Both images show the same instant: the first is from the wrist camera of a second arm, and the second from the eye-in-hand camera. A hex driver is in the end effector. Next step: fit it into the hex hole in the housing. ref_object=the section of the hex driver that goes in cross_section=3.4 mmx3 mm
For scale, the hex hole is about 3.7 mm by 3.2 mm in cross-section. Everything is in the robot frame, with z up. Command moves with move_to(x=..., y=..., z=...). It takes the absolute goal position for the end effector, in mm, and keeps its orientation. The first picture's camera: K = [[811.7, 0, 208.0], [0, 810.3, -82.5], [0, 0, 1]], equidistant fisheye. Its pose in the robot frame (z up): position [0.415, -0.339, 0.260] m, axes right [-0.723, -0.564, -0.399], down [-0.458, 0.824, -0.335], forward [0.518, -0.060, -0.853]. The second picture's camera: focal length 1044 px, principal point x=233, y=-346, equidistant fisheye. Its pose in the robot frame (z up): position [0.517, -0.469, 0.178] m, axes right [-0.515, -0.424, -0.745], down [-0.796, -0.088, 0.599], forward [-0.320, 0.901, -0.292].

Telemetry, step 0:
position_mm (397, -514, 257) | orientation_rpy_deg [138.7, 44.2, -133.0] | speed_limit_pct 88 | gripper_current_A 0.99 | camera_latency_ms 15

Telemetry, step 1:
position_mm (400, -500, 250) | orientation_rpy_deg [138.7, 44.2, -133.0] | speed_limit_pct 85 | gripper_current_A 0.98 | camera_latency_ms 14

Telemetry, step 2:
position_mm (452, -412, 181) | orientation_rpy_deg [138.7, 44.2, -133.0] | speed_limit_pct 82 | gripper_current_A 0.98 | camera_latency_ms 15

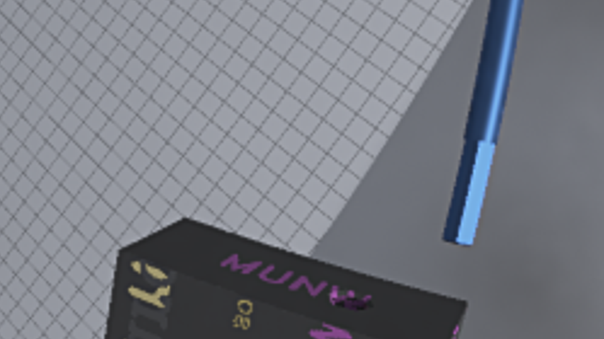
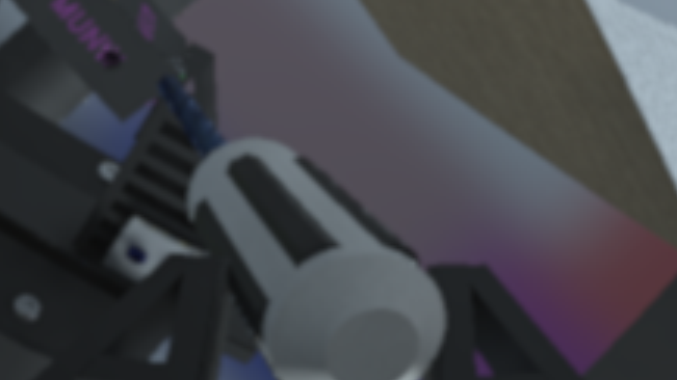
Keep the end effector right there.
move_to(x=452, y=-412, z=181)
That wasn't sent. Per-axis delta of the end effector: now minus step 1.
(52, 88, -69)
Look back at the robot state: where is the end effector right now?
(452, -412, 181)
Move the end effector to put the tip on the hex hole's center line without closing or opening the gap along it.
move_to(x=458, y=-408, z=187)
